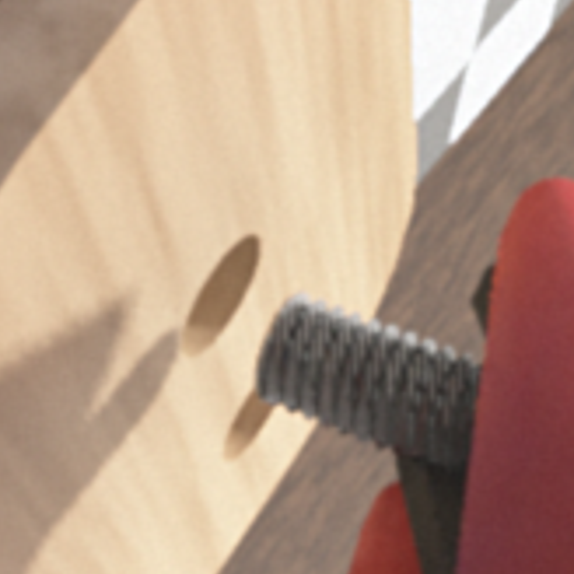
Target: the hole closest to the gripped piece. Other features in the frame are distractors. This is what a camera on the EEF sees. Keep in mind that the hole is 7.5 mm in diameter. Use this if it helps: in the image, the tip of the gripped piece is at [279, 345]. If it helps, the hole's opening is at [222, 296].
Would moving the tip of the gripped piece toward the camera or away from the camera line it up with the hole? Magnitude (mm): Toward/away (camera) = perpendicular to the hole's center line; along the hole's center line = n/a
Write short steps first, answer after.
Tip at [279, 345], hole at [222, 296]
Gap along the axis ≈ 4.4 mm
Pushed straight in, it lands at [206, 303]
Its miss has a component of 10.1 px toward the camera
Scale that way ≈ 5.89 px/mm
Offset = 10.1 / 5.89 = 1.7 mm
Answer: 1.7 mm away

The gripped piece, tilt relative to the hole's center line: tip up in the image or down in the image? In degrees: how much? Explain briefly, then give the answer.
Tip at [279, 345]
10 mm back along its center line: [468, 419]
If it were straight, that would be at [457, 449]
The difference has a component of 31.6 px up in the image
At about 21.05 px/mm, that's 31.6 / 21.05 = 1.5 mm
Its tail end leans asin(1.5 / 10) = 9° that way, so its tip points down in the image
Answer: 9° down
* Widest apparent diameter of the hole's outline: 142 px
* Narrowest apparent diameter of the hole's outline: 43 px
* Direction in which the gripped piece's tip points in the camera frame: [-0.82, -0.30, 0.48]
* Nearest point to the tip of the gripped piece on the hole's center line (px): [293, 338]
